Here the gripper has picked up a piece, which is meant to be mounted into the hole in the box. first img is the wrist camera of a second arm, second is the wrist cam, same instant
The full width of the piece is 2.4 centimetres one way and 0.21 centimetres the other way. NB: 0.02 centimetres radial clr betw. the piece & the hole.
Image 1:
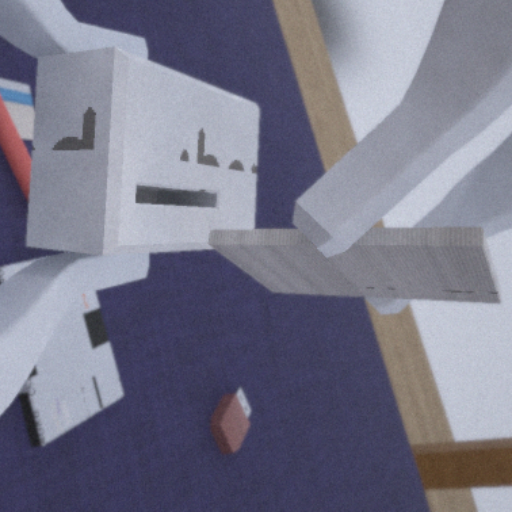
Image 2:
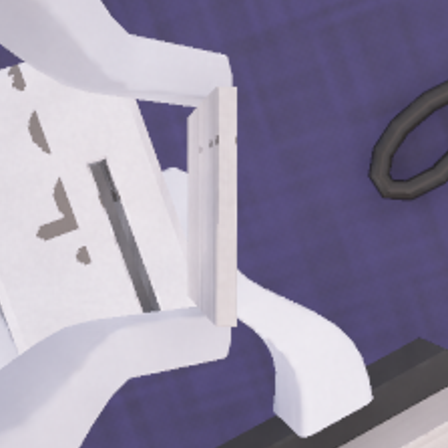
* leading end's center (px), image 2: (195, 206)

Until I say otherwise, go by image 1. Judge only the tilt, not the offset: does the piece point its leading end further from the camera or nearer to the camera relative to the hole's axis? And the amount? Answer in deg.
nearer, 1 degree
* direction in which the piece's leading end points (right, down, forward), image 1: [-0.83, 0.07, 0.56]
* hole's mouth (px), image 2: (126, 241)
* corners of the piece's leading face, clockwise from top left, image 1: (209, 229), (273, 279), (272, 292), (207, 244)
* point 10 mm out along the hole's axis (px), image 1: (240, 200)

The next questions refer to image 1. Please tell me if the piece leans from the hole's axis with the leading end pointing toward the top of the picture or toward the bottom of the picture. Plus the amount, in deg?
down, 5 degrees

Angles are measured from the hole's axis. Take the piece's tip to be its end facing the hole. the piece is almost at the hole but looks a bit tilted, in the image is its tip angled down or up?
its tip is angled down.

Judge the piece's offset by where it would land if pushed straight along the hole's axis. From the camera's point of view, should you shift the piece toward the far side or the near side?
The near side

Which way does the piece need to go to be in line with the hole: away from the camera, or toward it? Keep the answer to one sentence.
It needs to go toward the camera.
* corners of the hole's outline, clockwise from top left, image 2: (88, 164), (105, 158), (163, 316), (147, 323)
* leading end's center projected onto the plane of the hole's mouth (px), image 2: (182, 207)
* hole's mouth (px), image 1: (182, 197)

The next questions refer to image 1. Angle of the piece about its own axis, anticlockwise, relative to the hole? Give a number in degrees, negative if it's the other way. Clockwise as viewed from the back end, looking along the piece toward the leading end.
-20

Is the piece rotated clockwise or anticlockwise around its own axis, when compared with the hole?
clockwise
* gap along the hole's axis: 10.1 mm
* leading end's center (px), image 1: (243, 264)
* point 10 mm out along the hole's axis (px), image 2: (134, 243)
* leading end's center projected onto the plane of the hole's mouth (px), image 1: (185, 257)
